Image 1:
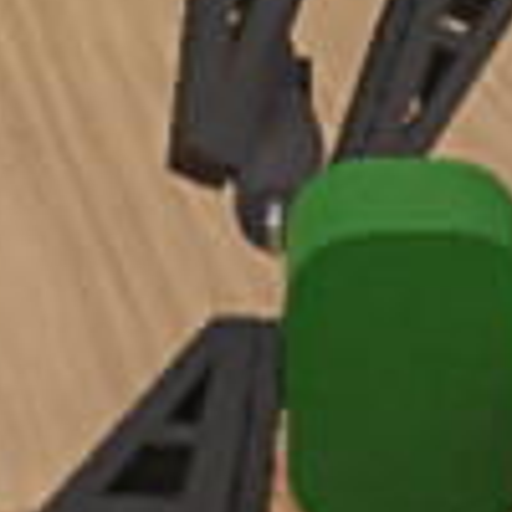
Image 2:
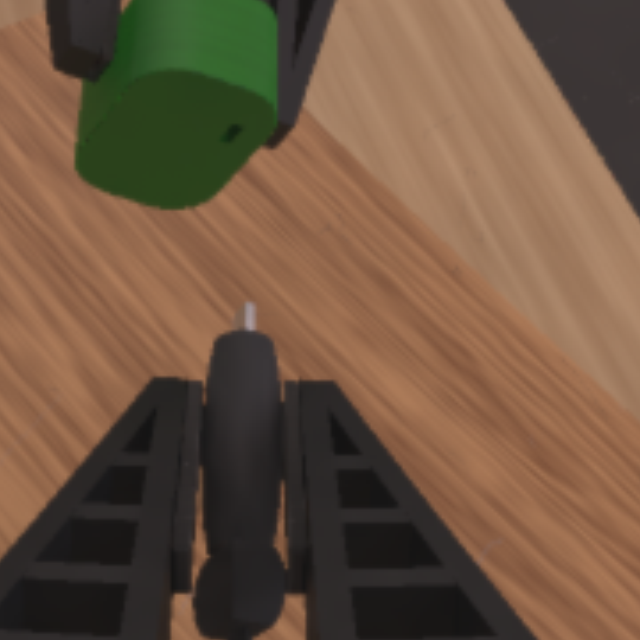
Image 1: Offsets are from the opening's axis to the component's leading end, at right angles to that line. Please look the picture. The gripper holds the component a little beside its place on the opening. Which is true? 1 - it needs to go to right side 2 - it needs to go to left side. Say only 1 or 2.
1

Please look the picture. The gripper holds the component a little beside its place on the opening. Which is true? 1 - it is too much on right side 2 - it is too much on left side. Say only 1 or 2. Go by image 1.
2

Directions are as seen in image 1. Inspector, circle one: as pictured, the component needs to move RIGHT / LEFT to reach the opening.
Right

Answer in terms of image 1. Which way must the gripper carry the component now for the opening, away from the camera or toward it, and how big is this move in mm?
Toward the camera, 8.0 mm.

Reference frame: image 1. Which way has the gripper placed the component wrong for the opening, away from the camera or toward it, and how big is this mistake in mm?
Away from the camera, 8.0 mm.

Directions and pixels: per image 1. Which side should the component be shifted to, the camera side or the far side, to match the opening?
The camera side, 8.0 mm.
